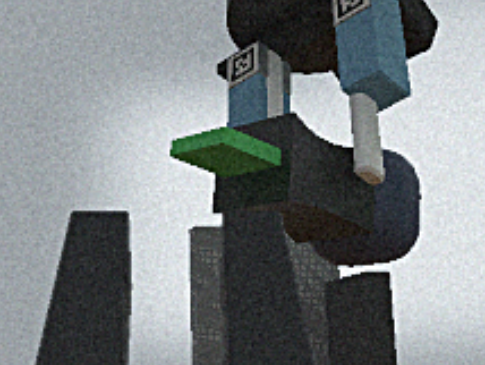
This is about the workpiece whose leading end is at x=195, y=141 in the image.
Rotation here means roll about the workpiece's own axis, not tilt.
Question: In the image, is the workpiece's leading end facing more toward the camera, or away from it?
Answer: Toward
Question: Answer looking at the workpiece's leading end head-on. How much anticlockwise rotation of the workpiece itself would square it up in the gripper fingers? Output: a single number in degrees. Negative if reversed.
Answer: 16
